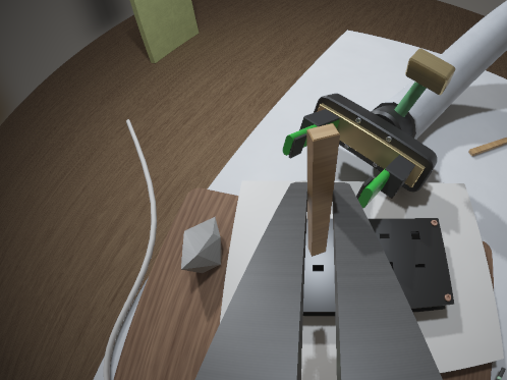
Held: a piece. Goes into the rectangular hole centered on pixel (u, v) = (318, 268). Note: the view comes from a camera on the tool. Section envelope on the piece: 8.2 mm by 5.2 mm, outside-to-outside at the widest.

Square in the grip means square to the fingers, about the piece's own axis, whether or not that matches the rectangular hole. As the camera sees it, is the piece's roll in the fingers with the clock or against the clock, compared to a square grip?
against the clock

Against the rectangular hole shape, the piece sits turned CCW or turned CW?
CCW

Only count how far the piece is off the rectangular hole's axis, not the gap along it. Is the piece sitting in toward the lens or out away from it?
in

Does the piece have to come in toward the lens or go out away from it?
out
